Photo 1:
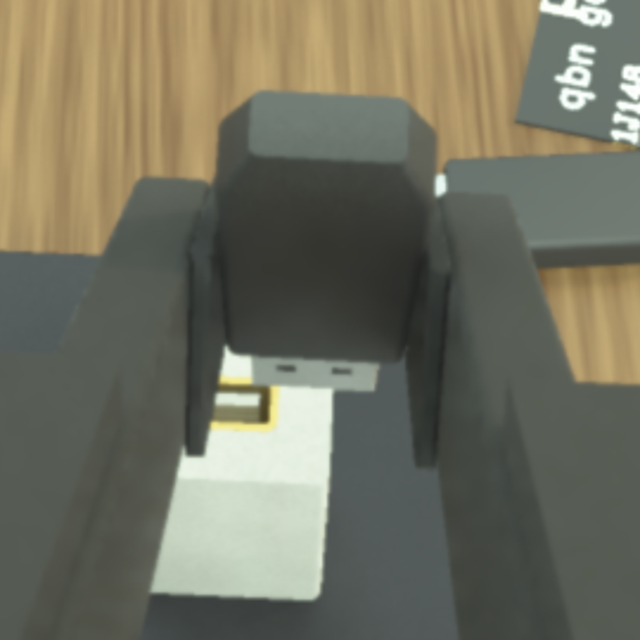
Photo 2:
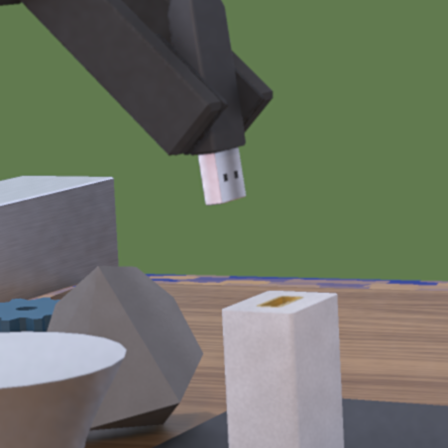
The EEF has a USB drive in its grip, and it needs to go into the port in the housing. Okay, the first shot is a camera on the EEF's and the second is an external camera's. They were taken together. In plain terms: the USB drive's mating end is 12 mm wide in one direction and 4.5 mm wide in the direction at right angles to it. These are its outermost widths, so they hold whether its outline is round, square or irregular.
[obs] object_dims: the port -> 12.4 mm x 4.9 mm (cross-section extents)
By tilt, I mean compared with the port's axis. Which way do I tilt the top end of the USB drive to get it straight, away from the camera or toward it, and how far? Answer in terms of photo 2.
Toward the camera, 3 degrees
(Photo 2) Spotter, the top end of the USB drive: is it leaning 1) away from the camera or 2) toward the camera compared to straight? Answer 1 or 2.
1
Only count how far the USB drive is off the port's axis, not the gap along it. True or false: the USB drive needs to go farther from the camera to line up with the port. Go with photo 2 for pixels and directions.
True
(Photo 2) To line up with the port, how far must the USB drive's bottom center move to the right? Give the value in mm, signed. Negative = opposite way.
+12
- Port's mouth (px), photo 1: (216, 402)
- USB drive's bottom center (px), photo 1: (313, 367)
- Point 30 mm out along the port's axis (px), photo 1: (207, 273)
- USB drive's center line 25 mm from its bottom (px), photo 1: (319, 269)
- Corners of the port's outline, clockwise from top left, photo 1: (163, 380), (271, 385), (269, 425), (159, 419)
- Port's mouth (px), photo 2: (280, 301)
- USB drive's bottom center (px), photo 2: (226, 201)
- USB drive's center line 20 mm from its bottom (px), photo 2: (213, 116)
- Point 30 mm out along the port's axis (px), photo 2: (274, 176)
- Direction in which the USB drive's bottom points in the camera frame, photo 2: [0.16, 0.99, 0.06]
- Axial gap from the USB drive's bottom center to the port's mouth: 26 mm
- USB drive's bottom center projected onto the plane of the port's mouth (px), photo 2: (231, 308)
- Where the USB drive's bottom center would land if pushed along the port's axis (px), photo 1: (308, 467)
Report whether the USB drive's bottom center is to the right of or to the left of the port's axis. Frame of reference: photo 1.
Right
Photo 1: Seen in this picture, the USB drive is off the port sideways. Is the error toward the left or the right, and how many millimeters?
Toward the right, 10 mm
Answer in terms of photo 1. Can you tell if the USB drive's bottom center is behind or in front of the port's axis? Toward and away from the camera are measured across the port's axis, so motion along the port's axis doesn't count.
In front
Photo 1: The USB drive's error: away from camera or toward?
Toward the camera.
